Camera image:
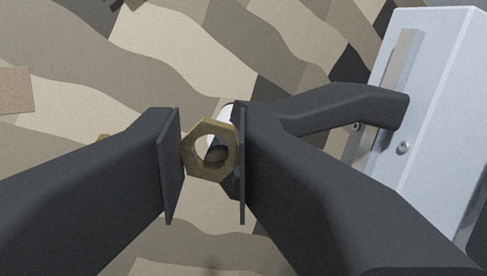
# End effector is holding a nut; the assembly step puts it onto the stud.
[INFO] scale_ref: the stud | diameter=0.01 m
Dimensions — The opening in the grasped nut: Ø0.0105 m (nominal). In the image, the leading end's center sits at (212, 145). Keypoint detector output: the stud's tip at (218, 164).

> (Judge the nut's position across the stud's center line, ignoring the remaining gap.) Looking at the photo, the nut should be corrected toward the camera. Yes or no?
No
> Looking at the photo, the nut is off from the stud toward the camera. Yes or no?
Yes
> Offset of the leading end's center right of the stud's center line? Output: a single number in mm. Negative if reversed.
-4
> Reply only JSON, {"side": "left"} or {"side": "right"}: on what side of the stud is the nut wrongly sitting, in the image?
{"side": "left"}
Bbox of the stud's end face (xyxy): [203, 149, 234, 179]
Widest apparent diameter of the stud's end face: 31 px
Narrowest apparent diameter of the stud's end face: 30 px
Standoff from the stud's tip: 0 mm
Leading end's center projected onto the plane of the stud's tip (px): (212, 145)
